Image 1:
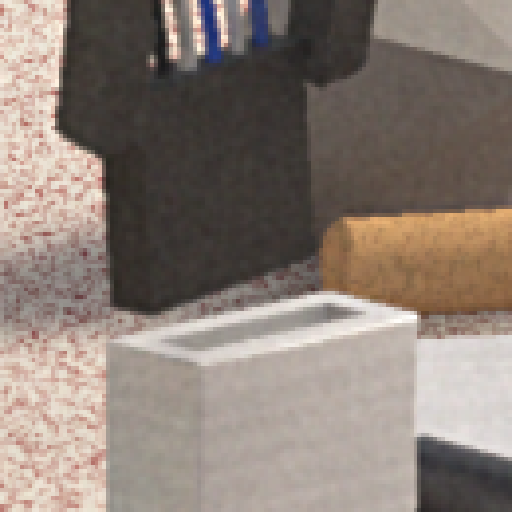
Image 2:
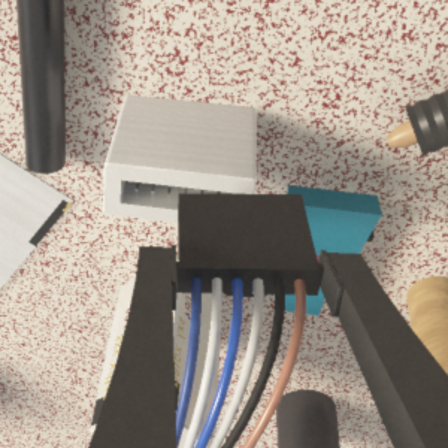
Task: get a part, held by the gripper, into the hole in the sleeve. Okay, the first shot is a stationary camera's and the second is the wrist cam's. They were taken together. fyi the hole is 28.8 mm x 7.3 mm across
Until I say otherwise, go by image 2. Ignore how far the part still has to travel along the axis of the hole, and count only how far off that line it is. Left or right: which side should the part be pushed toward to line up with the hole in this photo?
left
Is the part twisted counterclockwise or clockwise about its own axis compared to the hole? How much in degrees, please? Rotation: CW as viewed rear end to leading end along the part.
counterclockwise, 4°
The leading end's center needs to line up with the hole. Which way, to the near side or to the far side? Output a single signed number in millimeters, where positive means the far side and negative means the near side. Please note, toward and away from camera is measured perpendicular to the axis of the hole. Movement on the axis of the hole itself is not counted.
5.7
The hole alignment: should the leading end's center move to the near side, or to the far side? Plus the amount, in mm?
far side, 5.7 mm
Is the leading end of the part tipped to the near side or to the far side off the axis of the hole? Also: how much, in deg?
0°
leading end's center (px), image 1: (214,283)
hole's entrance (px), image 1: (264,326)
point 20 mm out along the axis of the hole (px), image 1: (266,164)
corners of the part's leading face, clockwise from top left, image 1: (110,309), (273,249), (315,258), (153,318)
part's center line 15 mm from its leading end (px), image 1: (206,160)
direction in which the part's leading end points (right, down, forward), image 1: [0.08, 0.95, 0.31]
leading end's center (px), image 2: (238,204)
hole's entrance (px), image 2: (176,198)
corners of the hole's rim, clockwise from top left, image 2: (121,180), (235,193), (230,216), (120,203)
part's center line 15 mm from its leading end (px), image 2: (243,245)
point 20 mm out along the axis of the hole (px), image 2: (169,248)
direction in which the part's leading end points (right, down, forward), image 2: [0.08, -0.69, 0.72]
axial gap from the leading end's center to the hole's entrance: 8.8 mm
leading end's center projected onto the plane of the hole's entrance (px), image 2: (238,183)
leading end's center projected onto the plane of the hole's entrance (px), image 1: (213,356)
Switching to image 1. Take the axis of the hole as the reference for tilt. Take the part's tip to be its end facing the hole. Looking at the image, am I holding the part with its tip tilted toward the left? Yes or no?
No
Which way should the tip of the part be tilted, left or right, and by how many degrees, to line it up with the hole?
Left, 4 degrees
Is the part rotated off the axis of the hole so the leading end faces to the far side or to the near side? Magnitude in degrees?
far side, 3°
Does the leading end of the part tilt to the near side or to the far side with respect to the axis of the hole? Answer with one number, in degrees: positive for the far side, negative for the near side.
3
